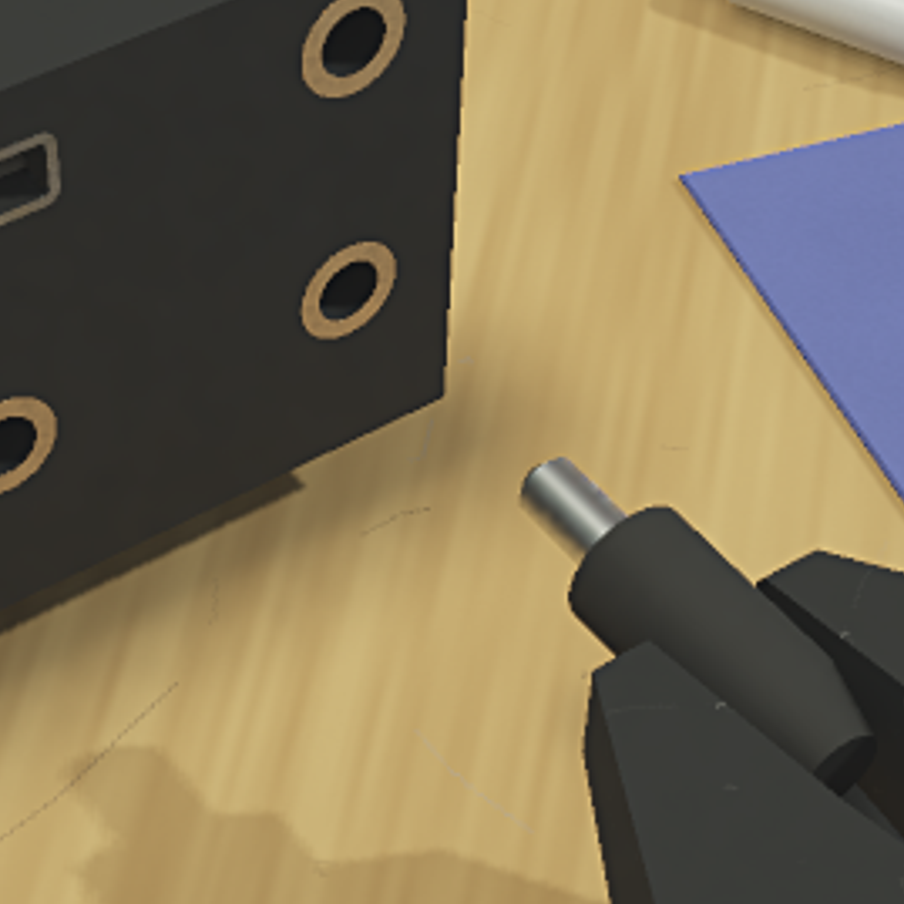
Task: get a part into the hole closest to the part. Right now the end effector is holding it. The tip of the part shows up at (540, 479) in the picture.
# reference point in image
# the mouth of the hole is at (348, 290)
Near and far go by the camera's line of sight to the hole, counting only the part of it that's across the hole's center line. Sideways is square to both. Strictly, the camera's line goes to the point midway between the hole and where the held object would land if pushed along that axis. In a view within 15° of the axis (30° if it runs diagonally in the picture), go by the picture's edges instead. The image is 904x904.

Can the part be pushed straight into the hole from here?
Yes. It's lined up and straight, so guide it straight in.

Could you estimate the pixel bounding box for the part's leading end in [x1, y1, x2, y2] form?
[520, 459, 559, 498]

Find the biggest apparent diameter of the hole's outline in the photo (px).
73 px

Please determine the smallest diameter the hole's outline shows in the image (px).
44 px

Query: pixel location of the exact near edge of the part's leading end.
(531, 470)

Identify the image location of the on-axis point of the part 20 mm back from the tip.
(699, 636)

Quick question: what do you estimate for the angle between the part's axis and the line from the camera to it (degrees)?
58 degrees

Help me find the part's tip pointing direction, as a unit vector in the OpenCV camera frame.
[-0.56, -0.64, 0.52]

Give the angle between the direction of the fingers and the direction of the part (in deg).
0 degrees

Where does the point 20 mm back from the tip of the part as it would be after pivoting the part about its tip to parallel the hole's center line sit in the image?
(700, 636)

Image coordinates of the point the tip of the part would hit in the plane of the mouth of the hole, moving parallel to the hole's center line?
(348, 290)

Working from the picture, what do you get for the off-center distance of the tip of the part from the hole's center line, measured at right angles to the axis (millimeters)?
0.0 mm
